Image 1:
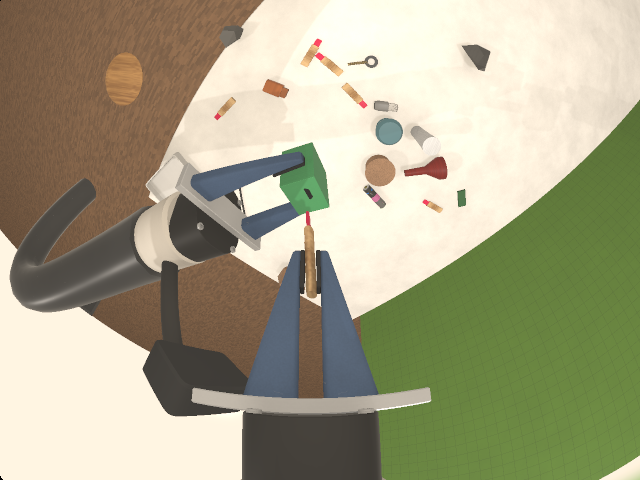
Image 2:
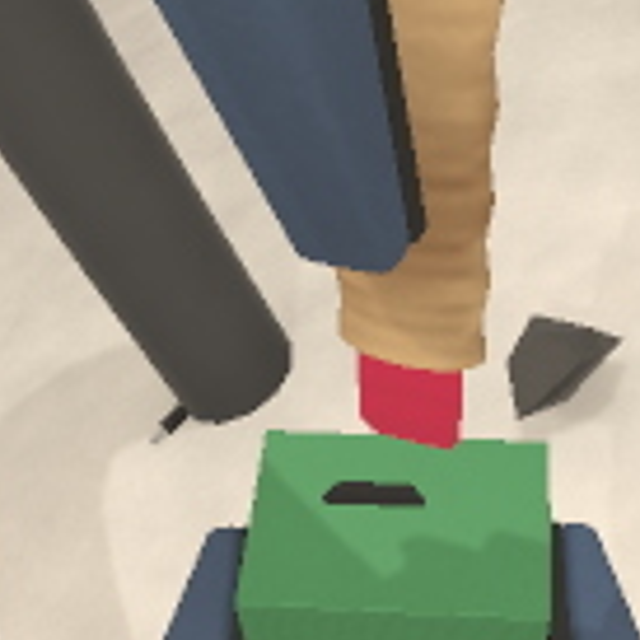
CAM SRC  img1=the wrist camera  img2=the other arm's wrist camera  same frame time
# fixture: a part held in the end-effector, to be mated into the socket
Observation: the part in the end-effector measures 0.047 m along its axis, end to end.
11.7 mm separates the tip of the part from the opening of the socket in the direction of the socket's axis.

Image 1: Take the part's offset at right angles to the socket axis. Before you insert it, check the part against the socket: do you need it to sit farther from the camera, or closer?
Closer
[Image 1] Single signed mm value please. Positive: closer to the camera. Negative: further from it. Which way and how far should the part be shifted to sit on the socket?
4.5
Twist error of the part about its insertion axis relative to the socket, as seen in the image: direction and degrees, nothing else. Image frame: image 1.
clockwise 14°
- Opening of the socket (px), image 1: [308, 193]
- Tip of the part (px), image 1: [308, 214]
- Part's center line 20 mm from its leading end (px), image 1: [309, 245]
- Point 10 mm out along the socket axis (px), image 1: [309, 207]
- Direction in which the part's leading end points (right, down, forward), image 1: [-0.06, -0.85, 0.52]
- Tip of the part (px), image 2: [413, 435]
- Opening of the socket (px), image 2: [374, 493]
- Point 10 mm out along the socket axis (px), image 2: [370, 427]
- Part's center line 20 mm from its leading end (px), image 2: [410, 264]
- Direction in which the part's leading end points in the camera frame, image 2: [0.01, 0.61, 0.79]
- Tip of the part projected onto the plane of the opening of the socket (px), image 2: [414, 513]
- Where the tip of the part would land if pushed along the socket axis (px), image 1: [307, 198]
